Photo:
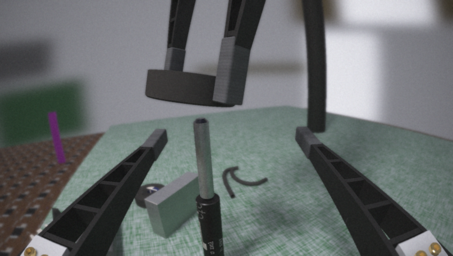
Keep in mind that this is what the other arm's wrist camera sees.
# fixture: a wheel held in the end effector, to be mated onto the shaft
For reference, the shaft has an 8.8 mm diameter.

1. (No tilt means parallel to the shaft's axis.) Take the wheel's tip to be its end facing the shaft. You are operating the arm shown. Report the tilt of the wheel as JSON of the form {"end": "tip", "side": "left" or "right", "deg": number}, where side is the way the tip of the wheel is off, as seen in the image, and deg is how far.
{"end": "tip", "side": "left", "deg": 11}
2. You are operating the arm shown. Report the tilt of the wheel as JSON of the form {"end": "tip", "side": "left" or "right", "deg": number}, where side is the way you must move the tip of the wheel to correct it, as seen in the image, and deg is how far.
{"end": "tip", "side": "right", "deg": 11}
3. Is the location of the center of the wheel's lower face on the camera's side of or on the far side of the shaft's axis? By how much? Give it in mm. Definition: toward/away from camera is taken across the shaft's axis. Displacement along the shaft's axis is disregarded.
Unclear from this view: somewhere between 12.0 mm to the camera's side and 1.0 mm to the far side. I'd look again from closer, or from another side.
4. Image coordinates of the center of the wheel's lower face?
(190, 100)
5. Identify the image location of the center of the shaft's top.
(200, 118)
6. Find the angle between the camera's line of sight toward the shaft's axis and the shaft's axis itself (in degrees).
80
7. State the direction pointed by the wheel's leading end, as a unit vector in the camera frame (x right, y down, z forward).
[-0.15, 0.97, 0.19]
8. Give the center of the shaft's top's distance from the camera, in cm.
11.1 cm
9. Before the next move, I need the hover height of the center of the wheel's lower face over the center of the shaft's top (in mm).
10.4
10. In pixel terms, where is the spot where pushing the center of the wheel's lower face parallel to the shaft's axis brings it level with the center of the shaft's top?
(191, 119)
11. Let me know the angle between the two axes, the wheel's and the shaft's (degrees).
11
